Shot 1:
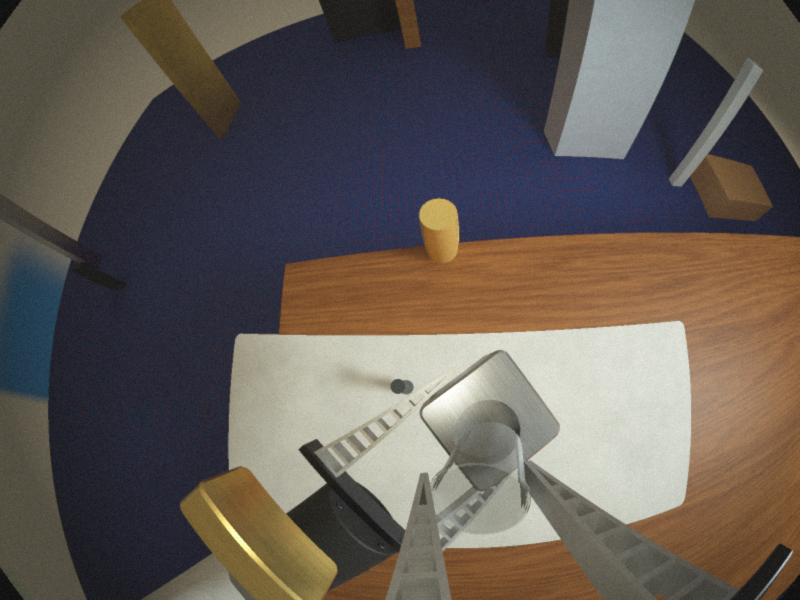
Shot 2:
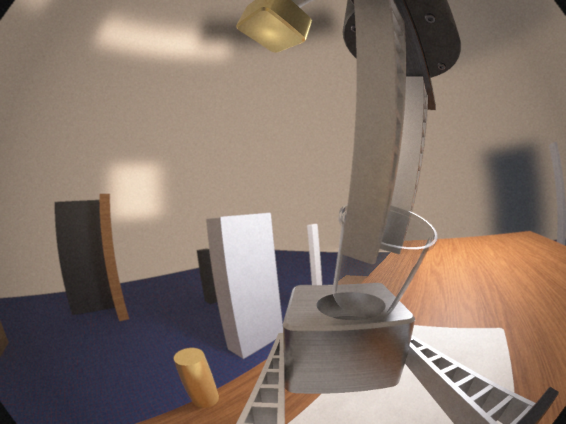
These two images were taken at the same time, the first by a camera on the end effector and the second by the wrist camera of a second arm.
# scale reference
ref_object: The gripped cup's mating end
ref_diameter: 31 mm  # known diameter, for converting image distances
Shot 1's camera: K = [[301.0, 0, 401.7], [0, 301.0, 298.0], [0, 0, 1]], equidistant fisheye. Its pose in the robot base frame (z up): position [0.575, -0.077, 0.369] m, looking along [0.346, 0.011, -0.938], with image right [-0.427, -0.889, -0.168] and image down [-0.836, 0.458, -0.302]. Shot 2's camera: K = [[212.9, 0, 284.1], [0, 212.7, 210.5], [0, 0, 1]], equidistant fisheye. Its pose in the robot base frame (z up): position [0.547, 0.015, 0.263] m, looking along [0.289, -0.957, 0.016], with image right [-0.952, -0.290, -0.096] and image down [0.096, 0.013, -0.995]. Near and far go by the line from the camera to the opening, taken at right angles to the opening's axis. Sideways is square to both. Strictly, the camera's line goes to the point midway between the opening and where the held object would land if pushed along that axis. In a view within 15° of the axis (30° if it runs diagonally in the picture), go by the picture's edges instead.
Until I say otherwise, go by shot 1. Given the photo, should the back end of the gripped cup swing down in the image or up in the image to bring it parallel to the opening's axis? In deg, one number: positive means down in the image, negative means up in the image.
-19.8
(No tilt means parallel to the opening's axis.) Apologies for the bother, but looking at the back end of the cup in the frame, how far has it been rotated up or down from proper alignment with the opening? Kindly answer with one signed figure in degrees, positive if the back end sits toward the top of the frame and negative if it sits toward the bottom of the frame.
-19.8°
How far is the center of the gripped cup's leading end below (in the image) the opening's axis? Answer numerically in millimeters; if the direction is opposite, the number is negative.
7.0
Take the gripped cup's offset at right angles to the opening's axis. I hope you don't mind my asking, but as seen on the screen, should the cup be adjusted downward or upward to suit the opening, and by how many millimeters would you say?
Upward, 7.0 mm
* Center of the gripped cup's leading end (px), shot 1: (489, 449)
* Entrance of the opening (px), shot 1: (487, 432)
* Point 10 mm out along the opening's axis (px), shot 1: (491, 436)
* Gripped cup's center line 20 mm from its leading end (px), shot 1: (484, 474)
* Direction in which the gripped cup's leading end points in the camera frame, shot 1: [0.35, -0.10, 0.93]
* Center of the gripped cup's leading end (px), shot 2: (365, 293)
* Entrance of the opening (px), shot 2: (351, 304)
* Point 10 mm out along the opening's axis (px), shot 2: (352, 285)
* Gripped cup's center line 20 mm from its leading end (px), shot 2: (377, 259)
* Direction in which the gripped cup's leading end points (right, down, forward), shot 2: [-0.06, 0.92, 0.40]
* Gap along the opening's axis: 6.7 mm
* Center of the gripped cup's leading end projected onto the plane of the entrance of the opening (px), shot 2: (364, 306)
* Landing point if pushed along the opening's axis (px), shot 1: (487, 446)
